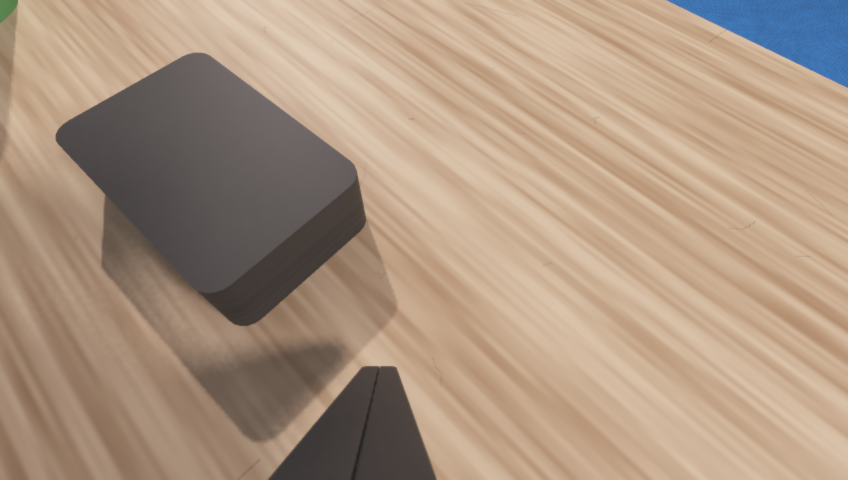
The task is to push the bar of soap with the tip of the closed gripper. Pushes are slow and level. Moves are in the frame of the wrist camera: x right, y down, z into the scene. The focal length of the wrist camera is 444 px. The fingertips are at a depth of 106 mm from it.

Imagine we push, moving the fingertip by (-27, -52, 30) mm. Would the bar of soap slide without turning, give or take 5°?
No

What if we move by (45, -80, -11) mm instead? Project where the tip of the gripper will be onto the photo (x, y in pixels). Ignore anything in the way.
(583, 15)

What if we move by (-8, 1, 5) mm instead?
(350, 370)

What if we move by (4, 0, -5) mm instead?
(395, 379)
